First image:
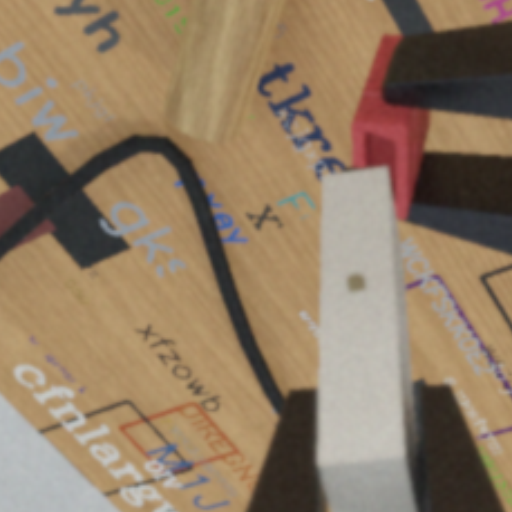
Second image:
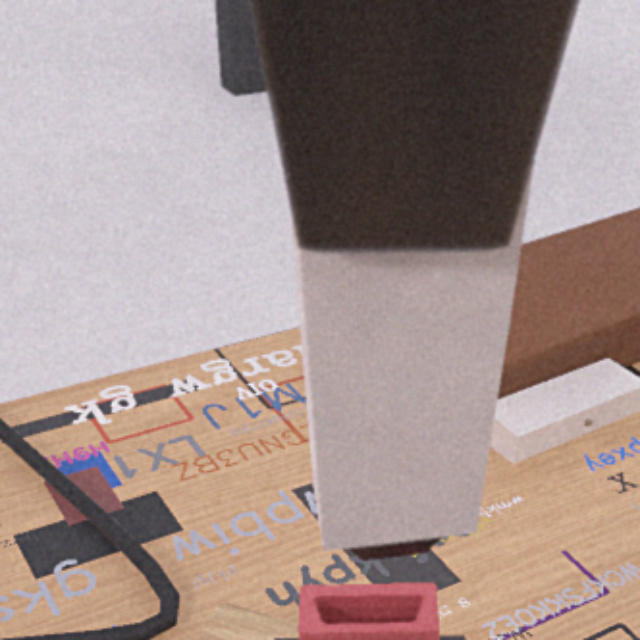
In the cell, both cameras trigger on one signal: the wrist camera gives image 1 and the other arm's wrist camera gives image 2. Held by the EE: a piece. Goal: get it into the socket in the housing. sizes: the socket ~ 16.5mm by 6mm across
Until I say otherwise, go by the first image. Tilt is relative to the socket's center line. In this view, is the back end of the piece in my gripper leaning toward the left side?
No
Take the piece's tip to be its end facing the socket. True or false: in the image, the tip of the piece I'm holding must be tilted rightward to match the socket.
True
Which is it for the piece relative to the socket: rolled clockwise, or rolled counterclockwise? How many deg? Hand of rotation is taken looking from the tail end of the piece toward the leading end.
7.5° counterclockwise
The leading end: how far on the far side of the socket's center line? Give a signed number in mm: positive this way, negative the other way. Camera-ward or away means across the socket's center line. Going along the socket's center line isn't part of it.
-3.2
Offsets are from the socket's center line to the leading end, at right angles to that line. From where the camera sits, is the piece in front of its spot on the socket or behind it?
in front
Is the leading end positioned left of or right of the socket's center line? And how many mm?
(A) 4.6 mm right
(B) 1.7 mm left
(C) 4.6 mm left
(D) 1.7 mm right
B
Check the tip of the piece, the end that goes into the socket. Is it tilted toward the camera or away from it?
Away from it
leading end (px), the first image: (363, 193)
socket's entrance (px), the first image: (379, 172)
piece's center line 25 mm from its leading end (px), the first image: (366, 287)
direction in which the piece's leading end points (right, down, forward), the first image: [-0.03, -0.72, 0.70]
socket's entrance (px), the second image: (368, 607)
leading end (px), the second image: (392, 545)
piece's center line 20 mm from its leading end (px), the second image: (395, 445)
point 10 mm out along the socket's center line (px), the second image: (367, 557)
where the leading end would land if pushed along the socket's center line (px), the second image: (392, 603)
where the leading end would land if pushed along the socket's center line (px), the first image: (374, 155)
